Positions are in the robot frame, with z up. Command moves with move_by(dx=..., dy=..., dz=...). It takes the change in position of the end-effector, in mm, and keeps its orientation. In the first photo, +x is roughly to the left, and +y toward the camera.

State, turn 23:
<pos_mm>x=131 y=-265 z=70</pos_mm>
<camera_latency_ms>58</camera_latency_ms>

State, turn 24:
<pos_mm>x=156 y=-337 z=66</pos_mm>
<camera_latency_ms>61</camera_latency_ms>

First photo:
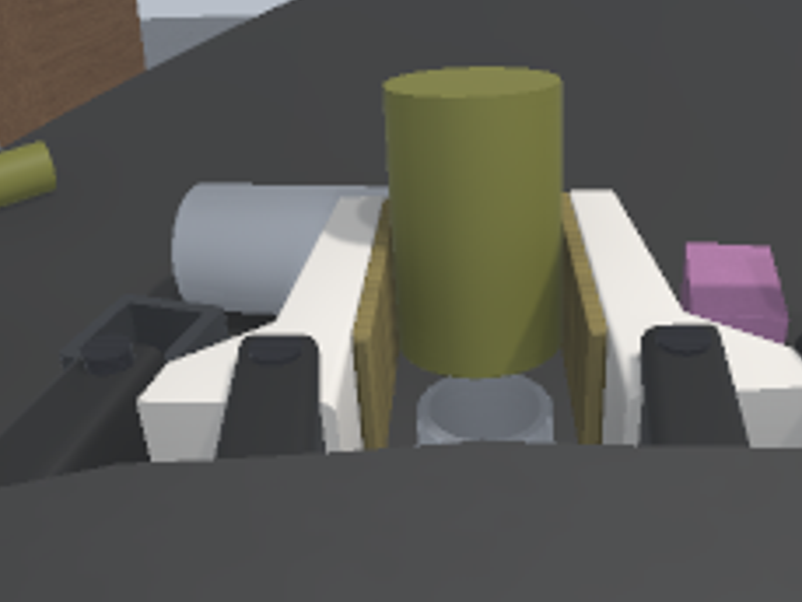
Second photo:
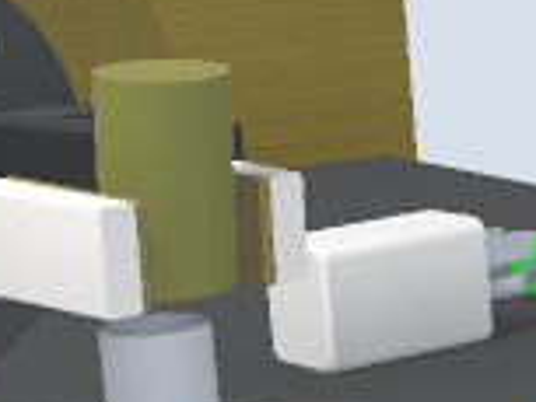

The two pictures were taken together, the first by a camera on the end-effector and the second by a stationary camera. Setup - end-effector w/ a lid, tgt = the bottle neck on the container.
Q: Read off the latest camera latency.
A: 61 ms

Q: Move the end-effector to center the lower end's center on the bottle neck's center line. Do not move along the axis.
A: move_by(dx=0, dy=5, dz=0)

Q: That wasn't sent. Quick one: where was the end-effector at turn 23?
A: x=131 y=-265 z=70
